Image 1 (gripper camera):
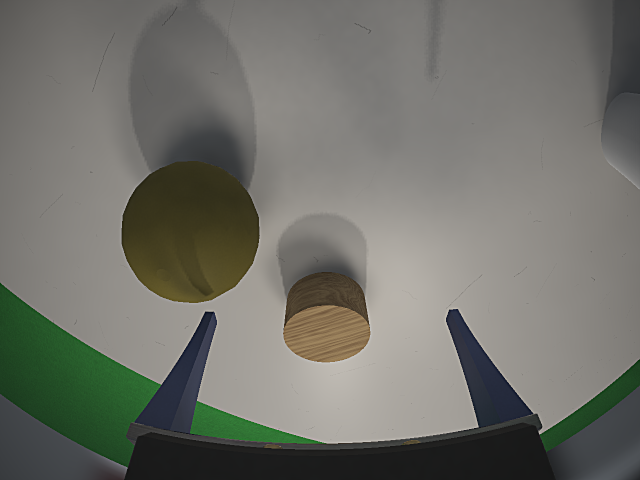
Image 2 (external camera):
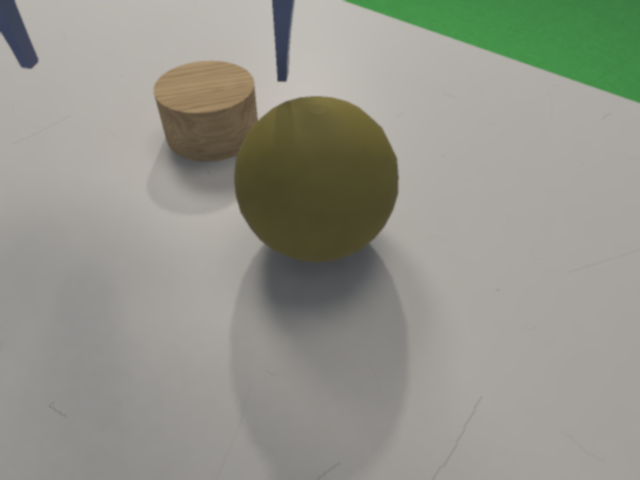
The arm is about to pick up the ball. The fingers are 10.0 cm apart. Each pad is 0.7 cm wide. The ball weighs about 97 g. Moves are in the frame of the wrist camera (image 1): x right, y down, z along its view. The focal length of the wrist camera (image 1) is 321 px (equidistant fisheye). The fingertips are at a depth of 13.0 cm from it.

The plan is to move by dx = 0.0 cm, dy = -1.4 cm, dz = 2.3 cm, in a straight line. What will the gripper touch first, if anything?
The ball

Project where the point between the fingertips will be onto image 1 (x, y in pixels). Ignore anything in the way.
(331, 278)

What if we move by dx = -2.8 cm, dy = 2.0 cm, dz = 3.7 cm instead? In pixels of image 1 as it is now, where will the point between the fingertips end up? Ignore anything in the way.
(277, 336)

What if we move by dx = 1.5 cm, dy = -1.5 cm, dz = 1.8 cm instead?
(364, 278)

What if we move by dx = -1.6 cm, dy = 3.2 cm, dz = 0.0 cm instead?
(295, 388)

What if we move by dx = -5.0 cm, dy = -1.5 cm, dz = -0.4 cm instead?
(211, 282)

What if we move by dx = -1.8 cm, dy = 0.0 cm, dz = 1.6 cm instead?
(292, 310)

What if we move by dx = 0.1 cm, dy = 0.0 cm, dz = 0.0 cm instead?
(334, 318)

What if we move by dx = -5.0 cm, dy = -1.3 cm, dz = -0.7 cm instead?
(210, 287)
